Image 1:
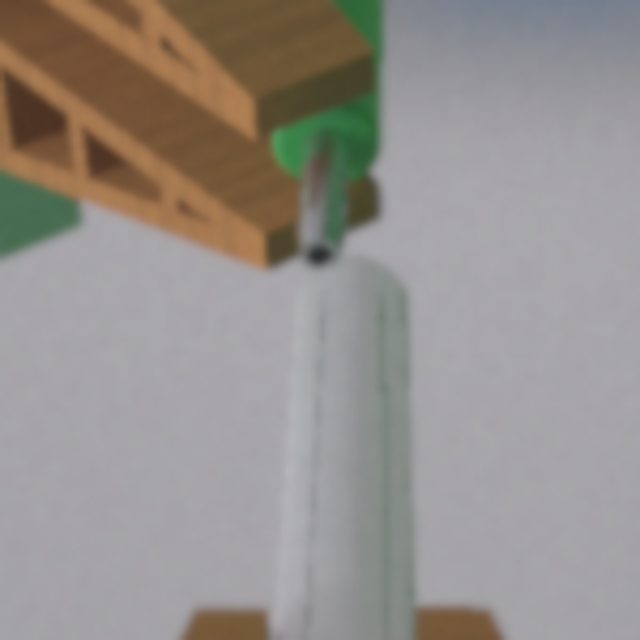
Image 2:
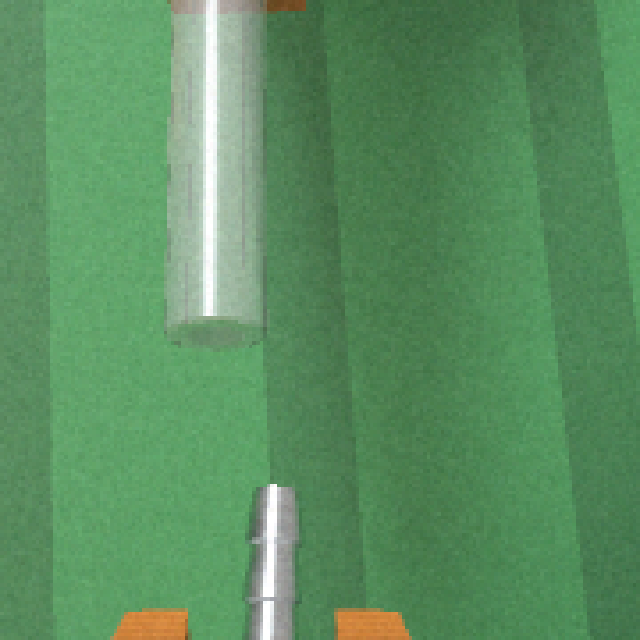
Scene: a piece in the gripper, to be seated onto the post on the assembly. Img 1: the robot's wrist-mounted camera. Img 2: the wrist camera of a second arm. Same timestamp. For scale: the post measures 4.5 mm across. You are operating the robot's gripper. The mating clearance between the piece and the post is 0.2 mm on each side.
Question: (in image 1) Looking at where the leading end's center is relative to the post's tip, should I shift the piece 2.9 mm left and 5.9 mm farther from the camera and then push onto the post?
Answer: Not yet. Swing the piece's tail end 4 degrees farther from the camera, pivoting on its leading end. Then make that move, and push it straight on.
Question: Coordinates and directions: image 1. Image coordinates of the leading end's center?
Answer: (353, 301)
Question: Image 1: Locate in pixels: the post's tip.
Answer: (320, 255)
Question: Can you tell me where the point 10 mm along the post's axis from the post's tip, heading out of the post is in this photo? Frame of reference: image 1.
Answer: (315, 335)
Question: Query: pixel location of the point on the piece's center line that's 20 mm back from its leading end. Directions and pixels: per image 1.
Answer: (348, 485)
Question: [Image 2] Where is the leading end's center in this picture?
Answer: (216, 336)
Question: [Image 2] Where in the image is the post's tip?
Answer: (276, 491)
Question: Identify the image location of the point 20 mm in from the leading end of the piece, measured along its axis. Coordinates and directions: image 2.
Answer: (217, 116)
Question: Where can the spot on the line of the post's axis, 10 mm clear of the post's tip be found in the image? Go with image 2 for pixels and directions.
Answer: (283, 360)
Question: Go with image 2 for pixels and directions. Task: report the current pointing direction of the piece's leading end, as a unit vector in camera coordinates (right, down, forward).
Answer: [0.02, 0.86, -0.51]
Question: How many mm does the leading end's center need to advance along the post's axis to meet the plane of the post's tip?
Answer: 12.8 mm
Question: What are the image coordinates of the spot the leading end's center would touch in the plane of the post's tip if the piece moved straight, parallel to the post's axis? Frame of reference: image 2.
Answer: (204, 497)
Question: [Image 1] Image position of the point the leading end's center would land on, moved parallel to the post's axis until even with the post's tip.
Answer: (356, 200)
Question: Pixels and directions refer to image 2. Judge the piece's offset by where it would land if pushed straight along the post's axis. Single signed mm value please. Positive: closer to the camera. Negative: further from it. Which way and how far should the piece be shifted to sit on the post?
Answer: 3.7
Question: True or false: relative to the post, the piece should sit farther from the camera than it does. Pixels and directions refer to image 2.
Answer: False
